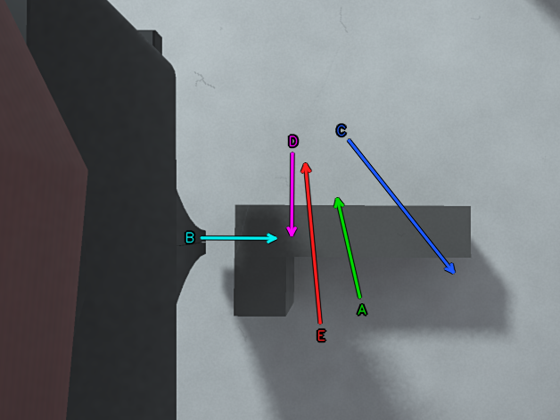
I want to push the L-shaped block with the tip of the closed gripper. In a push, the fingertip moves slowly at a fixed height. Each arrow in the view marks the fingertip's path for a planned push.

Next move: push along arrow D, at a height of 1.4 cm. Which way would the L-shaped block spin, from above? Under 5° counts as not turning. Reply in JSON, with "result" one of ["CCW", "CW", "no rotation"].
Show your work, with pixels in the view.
The push goes from [292, 153] to [291, 235].
In the view, it goes mostly down.
The center of mass is at [334, 240].
The push's line passes left of the center of mass.
Pushing down, left of the center of mass, turns it counterclockwise.
Answer: {"result": "CCW"}
